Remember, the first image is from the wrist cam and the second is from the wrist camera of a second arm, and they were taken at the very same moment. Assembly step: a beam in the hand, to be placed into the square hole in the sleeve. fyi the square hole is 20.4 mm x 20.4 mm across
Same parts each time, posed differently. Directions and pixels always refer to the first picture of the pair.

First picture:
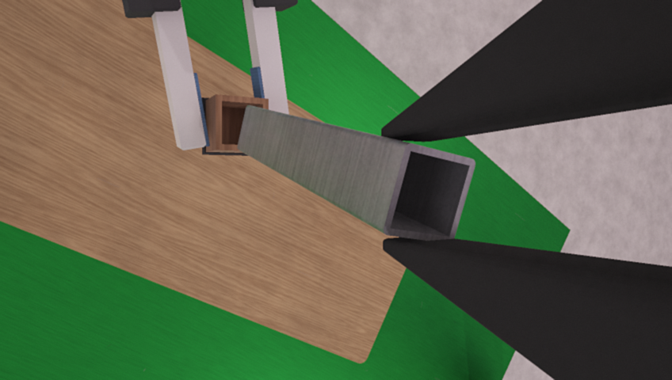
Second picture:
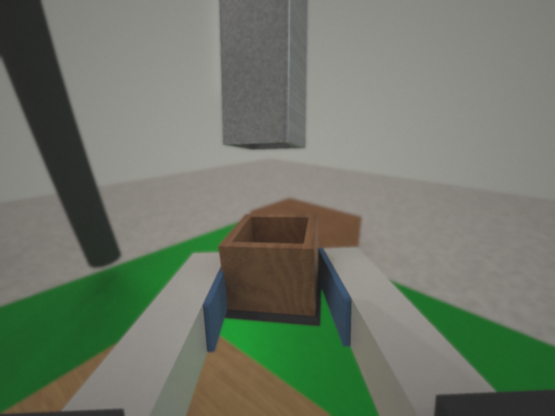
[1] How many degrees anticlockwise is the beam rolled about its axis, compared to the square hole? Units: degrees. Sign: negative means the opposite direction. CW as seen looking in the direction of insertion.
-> -10
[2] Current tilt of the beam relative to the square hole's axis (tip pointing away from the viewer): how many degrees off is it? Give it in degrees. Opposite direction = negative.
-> 5
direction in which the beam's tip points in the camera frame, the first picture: [-0.44, -0.22, 0.87]
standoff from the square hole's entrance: 24.5 mm

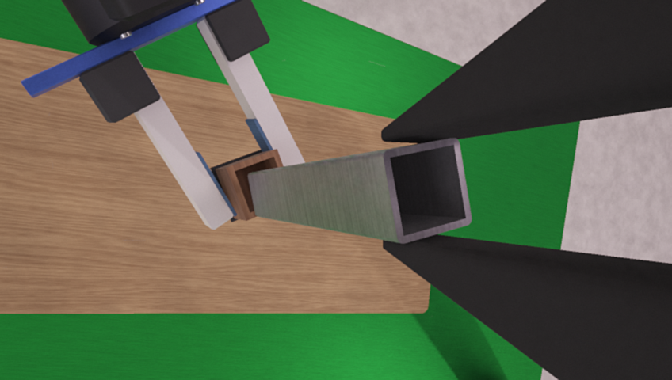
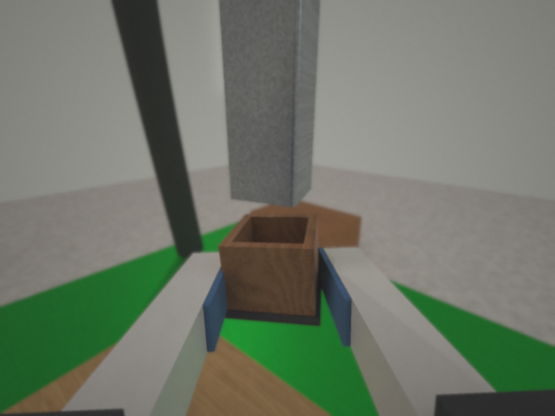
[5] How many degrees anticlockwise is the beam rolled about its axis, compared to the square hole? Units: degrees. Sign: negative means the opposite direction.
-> -10
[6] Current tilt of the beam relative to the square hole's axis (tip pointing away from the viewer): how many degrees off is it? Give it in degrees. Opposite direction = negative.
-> 4
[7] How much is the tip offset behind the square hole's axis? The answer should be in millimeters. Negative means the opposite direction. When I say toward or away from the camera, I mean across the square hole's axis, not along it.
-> 1.4
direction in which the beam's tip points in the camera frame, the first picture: [-0.41, 0.01, 0.91]
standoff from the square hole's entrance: 10.5 mm

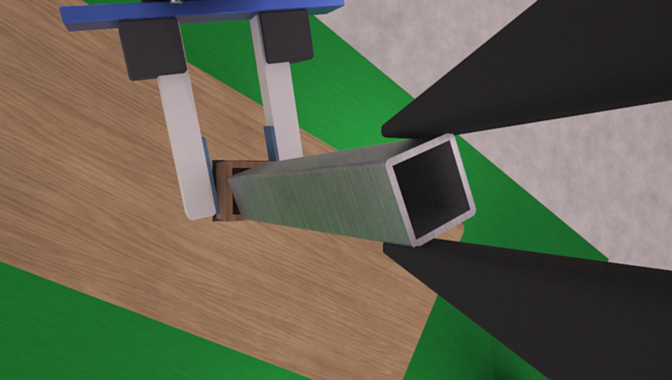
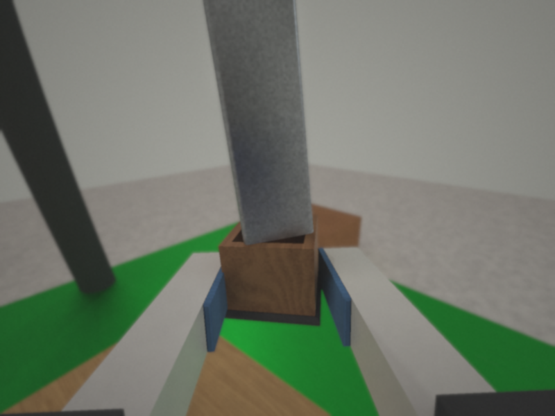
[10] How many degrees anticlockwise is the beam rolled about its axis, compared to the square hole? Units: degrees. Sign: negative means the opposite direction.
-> 21
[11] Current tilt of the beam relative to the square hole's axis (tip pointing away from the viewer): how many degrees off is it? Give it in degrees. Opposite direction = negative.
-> -3
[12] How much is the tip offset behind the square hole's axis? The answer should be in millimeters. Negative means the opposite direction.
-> -0.1
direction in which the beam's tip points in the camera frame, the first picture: [-0.48, 0.01, 0.88]
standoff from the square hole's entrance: 0.8 mm

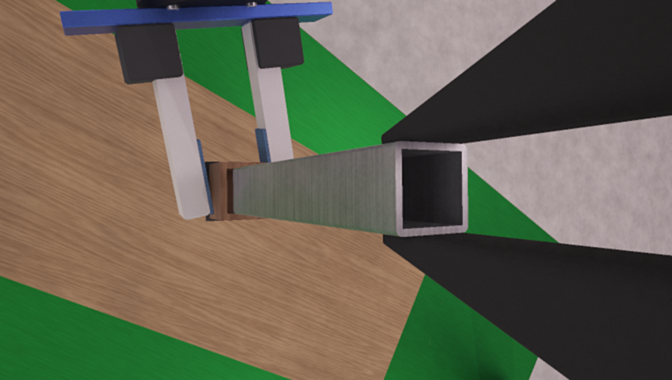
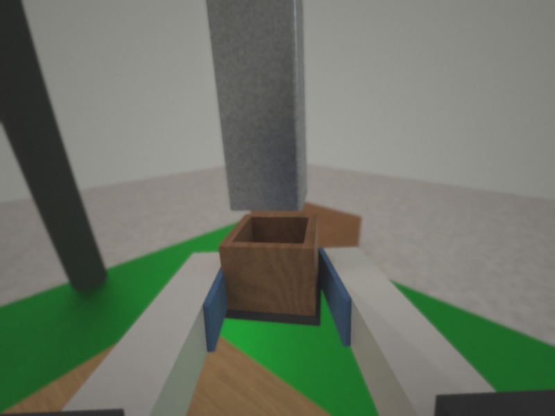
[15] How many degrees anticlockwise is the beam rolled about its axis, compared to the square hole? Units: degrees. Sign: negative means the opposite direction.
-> 0
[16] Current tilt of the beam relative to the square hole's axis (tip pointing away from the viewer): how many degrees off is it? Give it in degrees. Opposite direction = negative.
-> 0
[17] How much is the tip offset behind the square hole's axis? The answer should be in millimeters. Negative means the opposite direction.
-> 0.0
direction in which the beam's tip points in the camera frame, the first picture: [-0.48, 0.01, 0.88]
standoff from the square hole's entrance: 9.3 mm
